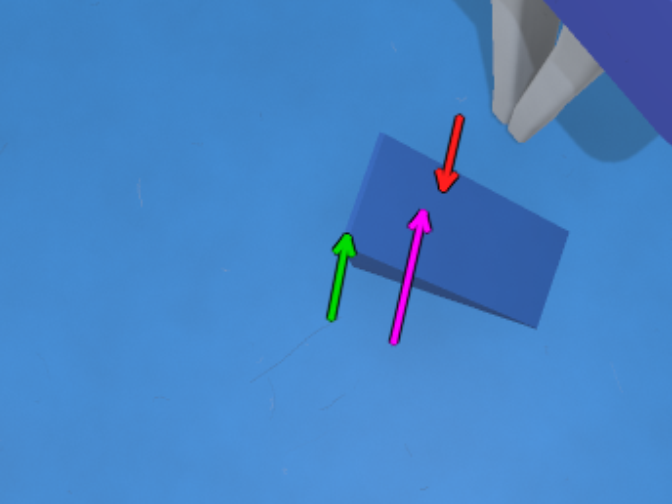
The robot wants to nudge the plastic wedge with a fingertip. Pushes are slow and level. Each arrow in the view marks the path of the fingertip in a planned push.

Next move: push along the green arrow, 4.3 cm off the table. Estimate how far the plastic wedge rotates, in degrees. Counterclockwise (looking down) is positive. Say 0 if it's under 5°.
-18
